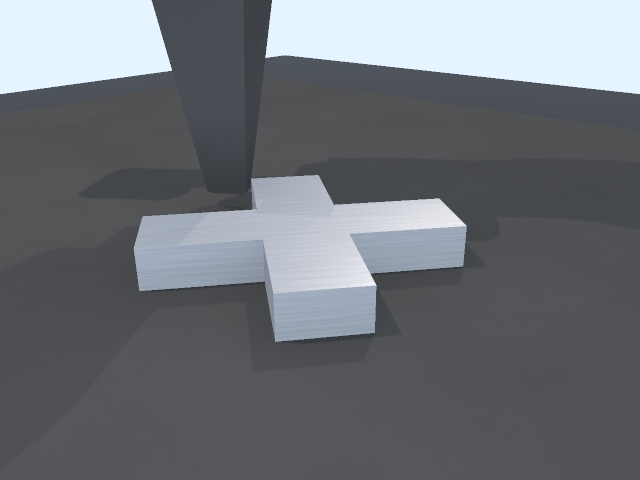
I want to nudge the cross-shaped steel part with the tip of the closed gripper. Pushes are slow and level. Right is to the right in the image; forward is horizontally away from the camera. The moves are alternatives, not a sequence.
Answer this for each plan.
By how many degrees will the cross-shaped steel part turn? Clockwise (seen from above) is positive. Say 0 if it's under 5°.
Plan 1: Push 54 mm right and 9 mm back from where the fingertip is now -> 12
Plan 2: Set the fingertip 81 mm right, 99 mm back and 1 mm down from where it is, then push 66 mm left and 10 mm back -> 40
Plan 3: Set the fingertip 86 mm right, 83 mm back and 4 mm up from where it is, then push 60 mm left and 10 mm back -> 32
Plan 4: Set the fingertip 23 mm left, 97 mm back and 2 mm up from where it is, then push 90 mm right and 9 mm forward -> -44
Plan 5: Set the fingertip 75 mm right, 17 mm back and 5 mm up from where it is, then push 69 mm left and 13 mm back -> -39
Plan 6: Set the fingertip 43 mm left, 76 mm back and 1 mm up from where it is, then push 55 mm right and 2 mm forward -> -12
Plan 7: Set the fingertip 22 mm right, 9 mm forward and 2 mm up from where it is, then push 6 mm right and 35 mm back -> 0
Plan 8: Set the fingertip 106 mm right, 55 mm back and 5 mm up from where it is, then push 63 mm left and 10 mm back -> 13
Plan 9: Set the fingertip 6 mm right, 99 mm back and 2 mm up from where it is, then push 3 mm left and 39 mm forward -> 20
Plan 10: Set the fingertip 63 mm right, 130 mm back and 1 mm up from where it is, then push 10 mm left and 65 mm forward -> -15
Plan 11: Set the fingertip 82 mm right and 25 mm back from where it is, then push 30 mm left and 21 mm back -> 10
